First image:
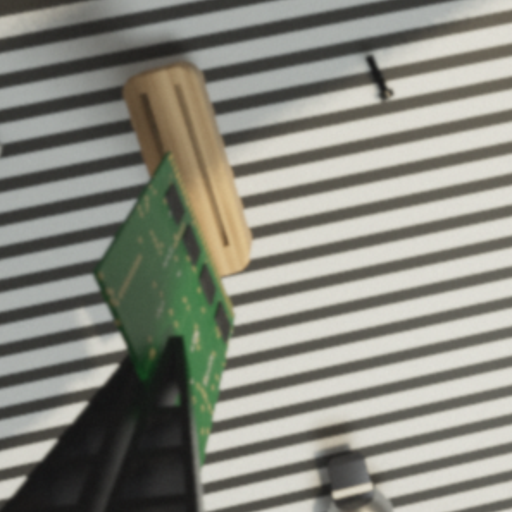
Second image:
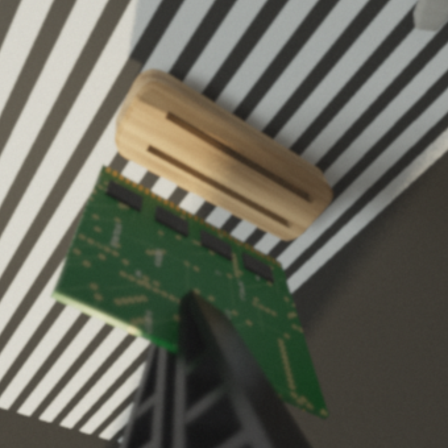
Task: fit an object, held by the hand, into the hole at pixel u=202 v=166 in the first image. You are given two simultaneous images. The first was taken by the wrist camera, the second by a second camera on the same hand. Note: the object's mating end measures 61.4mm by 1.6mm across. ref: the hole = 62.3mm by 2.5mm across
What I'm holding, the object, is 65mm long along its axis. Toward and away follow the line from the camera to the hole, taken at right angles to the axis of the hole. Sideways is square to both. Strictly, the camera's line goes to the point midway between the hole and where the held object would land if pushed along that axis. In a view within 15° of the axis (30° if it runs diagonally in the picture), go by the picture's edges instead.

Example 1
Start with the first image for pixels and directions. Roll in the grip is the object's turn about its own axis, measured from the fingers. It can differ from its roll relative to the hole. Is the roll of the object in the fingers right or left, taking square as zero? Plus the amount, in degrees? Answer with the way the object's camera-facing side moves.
10.5° left
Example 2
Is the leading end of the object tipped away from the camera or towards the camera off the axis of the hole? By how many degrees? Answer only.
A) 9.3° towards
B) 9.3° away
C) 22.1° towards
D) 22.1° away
A
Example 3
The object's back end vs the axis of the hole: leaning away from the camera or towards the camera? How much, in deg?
9.3° away
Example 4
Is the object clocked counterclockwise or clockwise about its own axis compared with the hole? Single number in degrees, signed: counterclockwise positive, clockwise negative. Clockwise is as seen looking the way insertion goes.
1.4
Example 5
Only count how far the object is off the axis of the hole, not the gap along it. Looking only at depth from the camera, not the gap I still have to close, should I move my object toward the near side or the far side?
Toward the near side.
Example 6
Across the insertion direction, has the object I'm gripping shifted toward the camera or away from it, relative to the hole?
It has shifted away from the camera.
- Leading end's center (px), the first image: (202, 236)
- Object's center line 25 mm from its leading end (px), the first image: (185, 282)
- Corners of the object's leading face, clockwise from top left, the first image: (167, 154), (172, 153), (234, 312), (230, 313)
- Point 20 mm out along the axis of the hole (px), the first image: (192, 182)
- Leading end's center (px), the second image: (196, 218)
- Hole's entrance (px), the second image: (225, 189)
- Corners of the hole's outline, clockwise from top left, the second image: (149, 144), (293, 223), (289, 228), (146, 151)
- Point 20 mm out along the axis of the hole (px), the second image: (234, 221)
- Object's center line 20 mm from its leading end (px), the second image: (197, 250)
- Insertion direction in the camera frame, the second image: [-0.09, -0.71, 0.70]
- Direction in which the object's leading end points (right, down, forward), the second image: [0.00, -0.60, 0.80]
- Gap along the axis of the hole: 29.6 mm
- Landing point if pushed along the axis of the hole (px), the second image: (187, 169)
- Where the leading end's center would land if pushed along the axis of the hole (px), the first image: (215, 207)
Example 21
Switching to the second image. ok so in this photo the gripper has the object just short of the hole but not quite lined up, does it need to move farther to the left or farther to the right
farther to the right
